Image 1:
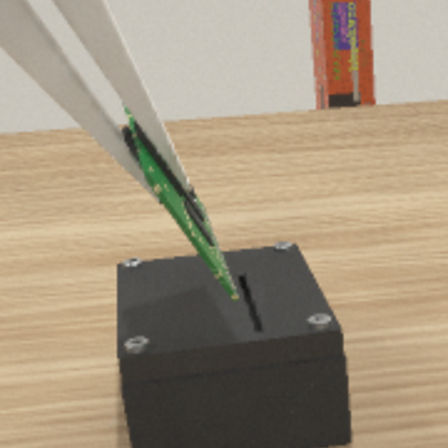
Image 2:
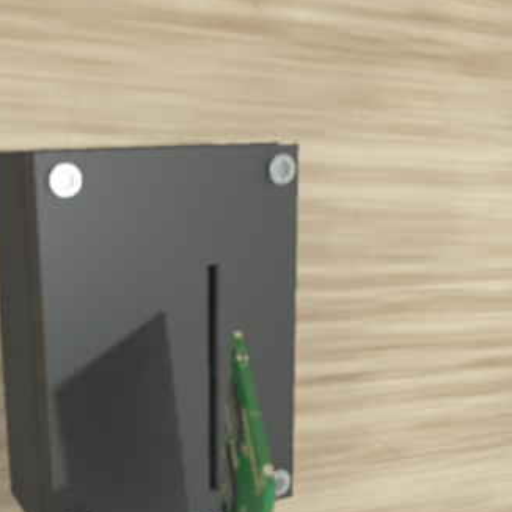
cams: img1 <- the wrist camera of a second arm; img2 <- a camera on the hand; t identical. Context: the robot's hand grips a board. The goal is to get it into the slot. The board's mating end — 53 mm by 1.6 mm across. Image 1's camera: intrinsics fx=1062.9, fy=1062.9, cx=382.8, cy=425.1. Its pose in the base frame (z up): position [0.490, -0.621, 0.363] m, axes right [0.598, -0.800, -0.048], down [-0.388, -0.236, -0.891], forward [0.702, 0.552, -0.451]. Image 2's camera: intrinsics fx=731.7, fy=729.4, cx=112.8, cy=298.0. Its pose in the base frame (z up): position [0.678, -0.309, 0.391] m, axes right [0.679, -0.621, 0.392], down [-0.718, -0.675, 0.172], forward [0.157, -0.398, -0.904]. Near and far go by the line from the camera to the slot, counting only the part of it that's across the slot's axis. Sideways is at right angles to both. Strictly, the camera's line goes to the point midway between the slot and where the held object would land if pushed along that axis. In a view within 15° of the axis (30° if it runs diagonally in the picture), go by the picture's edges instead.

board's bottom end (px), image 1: (218, 251)
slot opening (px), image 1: (249, 300)
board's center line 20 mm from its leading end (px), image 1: (181, 199)
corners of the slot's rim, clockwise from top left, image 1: (237, 273), (243, 273), (263, 330), (256, 331)
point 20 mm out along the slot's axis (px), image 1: (242, 236)
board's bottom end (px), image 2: (227, 444)
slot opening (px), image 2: (213, 382)
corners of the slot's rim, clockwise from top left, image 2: (209, 268), (216, 267), (218, 488), (210, 490)
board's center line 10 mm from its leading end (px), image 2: (232, 477)
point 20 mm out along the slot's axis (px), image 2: (264, 409)
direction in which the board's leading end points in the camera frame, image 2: [0.04, -0.44, 0.89]
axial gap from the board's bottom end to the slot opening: 18.2 mm
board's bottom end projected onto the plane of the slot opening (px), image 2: (184, 416)
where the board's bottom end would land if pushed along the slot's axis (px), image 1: (226, 310)

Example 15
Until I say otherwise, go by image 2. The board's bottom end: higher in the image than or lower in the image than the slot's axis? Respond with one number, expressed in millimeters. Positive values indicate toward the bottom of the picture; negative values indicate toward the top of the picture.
+10.0

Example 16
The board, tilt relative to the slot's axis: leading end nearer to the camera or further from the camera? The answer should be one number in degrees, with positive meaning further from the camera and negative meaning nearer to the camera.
+13

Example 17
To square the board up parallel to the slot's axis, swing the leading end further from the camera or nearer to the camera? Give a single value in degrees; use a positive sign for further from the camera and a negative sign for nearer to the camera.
-13

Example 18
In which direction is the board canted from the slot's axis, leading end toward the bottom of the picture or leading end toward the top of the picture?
up

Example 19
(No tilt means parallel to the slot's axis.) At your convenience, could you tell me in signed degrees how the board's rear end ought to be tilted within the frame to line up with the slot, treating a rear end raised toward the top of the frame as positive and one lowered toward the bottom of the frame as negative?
+27°

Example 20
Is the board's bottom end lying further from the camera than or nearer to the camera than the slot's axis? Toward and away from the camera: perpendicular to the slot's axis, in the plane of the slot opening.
nearer

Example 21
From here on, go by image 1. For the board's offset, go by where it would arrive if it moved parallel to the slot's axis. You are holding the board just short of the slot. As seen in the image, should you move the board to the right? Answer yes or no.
Yes

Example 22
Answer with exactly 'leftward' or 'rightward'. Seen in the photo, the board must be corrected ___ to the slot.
rightward
